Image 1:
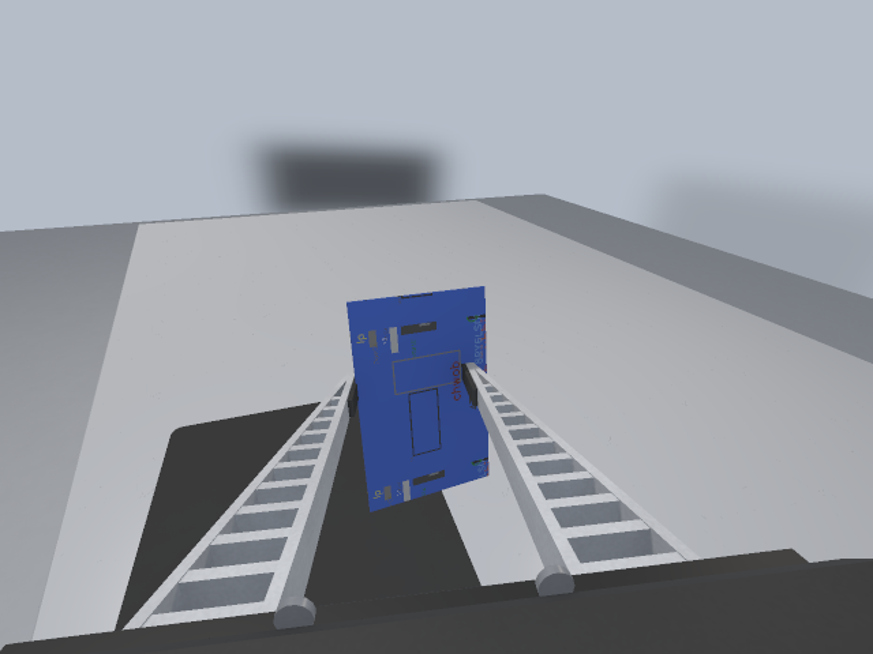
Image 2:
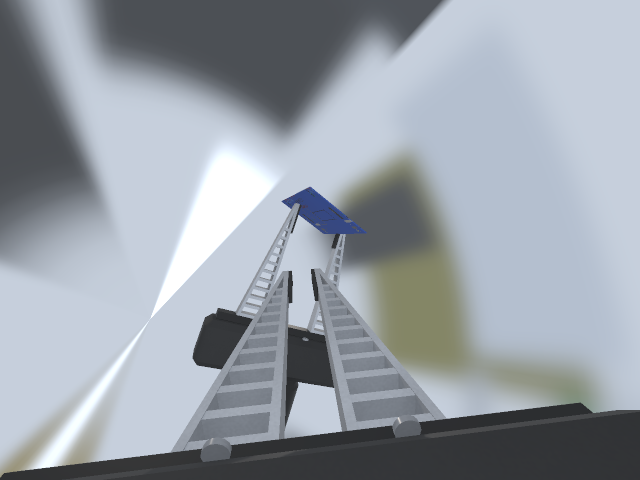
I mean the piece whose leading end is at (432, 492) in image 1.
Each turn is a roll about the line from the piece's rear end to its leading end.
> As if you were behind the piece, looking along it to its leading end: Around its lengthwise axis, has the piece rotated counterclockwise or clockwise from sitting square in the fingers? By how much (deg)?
17° counterclockwise

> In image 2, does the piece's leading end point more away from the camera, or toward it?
Toward

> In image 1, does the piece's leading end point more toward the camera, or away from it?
Away

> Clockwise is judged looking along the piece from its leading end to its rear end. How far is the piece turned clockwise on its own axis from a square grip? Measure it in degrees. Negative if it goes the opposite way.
17
